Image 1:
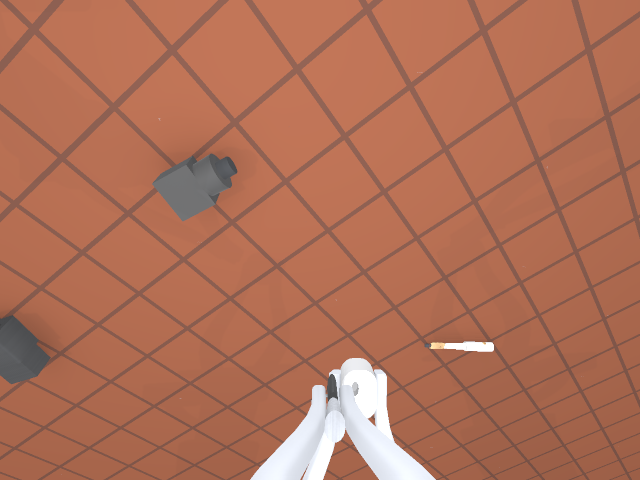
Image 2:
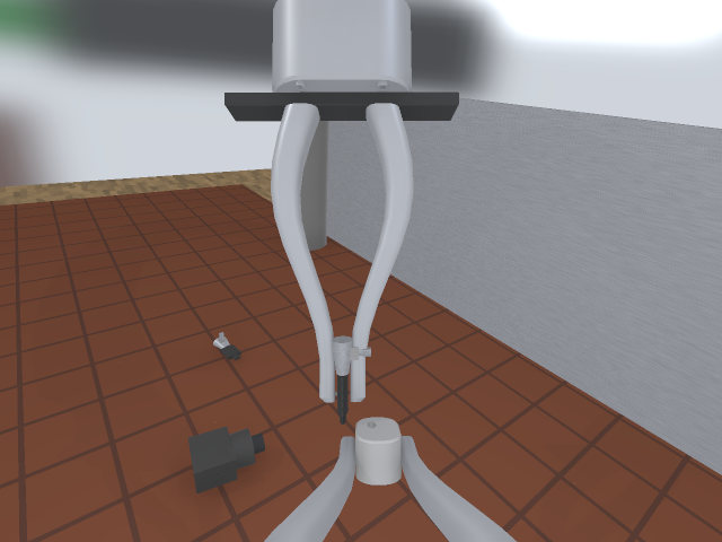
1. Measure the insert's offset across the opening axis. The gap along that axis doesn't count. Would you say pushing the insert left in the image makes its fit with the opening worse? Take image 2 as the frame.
Yes
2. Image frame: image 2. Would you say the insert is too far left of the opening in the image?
Yes
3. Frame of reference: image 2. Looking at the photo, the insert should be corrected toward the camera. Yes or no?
Yes
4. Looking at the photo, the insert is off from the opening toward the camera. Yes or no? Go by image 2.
No
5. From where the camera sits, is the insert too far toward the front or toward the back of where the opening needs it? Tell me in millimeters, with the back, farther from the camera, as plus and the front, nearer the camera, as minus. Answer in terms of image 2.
+3.5 mm
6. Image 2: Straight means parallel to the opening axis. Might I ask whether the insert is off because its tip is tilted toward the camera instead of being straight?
No
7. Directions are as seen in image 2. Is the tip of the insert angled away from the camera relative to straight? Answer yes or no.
yes
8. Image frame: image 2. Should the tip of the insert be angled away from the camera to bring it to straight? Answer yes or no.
no
